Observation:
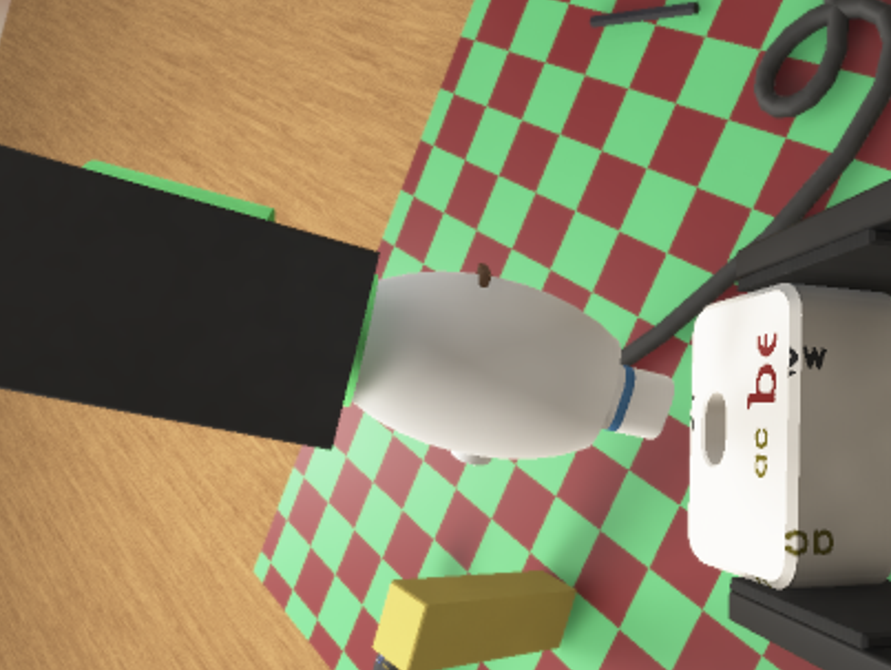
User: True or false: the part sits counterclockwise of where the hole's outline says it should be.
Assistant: False.

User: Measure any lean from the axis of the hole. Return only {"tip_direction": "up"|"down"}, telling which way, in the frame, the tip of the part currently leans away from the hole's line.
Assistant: {"tip_direction": "down"}

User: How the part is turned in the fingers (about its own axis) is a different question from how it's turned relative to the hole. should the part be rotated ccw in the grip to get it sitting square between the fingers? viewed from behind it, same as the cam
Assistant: yes

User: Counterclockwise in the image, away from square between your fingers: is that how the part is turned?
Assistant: No

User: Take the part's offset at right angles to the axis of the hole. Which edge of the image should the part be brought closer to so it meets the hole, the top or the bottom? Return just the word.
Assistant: bottom

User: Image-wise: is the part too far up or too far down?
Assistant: Too far up

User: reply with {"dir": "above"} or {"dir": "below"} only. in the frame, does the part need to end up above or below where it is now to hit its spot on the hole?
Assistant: {"dir": "below"}
